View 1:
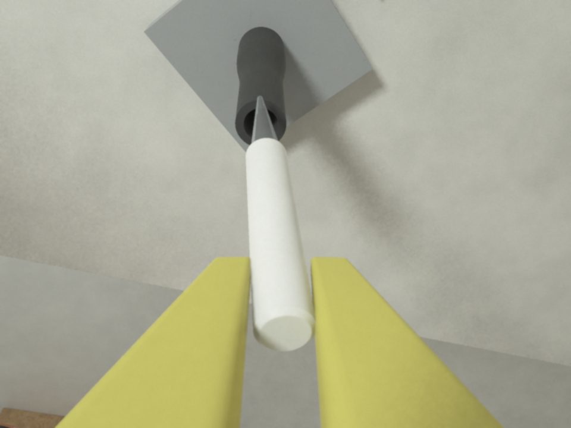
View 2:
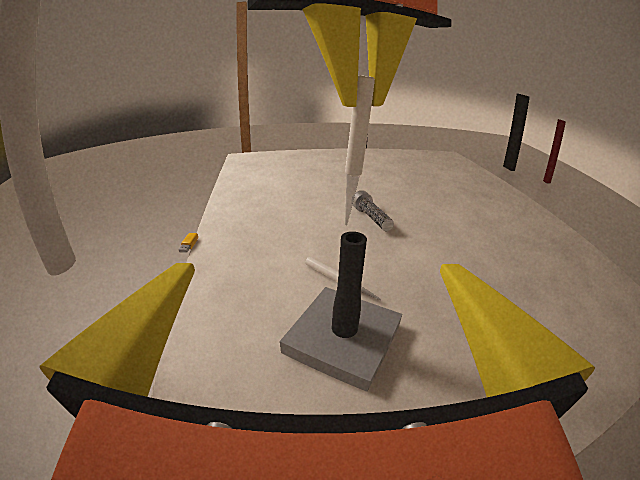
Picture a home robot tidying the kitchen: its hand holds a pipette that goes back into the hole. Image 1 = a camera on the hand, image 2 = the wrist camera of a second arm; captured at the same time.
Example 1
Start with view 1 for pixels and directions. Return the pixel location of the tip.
(260, 98)
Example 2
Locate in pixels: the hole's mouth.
(260, 124)
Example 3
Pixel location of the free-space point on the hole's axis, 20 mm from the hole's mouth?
(260, 149)
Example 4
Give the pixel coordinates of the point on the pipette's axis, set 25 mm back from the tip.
(263, 132)
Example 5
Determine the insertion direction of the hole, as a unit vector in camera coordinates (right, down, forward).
[-0.04, -0.54, 0.84]
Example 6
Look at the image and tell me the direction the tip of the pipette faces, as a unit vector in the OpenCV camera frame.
[-0.08, -0.58, 0.81]
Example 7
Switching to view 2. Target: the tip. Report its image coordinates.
(346, 224)
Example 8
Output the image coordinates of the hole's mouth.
(353, 238)
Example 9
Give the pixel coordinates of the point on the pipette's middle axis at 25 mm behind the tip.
(350, 192)
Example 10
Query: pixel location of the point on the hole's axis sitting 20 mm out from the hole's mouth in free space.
(356, 211)
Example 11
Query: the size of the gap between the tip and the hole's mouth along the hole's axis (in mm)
5
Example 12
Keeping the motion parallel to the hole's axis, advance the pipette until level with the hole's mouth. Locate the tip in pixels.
(345, 230)
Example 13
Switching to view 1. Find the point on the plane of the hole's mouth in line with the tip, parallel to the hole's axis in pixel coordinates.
(260, 93)
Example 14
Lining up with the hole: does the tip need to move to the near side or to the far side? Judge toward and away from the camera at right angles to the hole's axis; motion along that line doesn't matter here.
far side
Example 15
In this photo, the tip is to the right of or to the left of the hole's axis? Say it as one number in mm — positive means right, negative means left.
0
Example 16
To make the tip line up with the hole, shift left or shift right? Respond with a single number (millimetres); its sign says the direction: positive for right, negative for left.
0
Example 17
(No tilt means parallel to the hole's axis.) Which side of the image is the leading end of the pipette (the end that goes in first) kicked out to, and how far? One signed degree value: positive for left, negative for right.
3°
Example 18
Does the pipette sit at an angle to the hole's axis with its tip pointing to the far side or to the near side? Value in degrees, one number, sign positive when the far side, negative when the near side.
-2
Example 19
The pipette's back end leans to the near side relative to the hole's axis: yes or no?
no
